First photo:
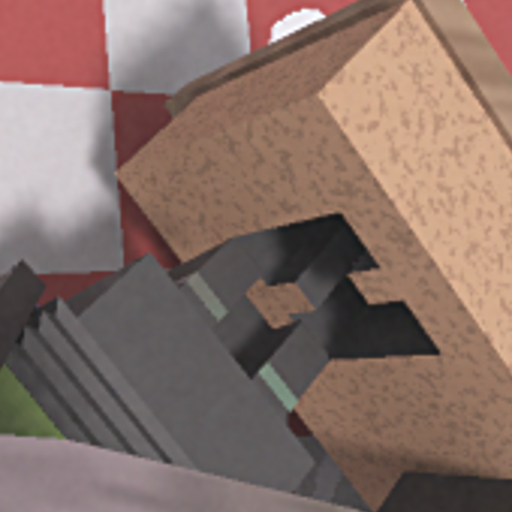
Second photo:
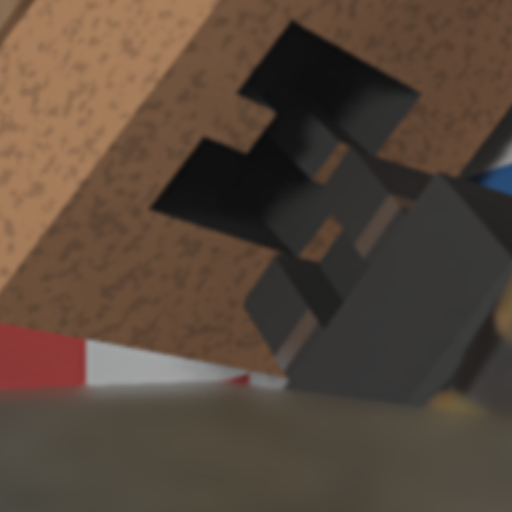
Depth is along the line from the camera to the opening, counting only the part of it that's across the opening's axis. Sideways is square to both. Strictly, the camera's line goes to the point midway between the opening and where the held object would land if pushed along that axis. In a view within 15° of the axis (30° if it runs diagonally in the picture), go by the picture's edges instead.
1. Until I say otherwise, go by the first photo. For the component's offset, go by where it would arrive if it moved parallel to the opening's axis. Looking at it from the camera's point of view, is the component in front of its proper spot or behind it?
behind
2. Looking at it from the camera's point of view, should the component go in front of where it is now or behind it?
front
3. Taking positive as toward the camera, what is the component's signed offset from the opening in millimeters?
-5.6 mm
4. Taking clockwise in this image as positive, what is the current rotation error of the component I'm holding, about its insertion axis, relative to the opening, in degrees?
-7.3°
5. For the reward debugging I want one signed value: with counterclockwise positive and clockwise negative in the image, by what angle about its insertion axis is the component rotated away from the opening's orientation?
7.3°
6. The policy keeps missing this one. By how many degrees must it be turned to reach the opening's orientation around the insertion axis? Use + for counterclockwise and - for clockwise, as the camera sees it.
-7.3°
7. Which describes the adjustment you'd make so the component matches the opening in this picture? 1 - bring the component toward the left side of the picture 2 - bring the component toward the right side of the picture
2
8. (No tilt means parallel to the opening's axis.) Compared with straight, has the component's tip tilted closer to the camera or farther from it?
Farther from the camera.
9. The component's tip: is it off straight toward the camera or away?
Away, by 6.6°.
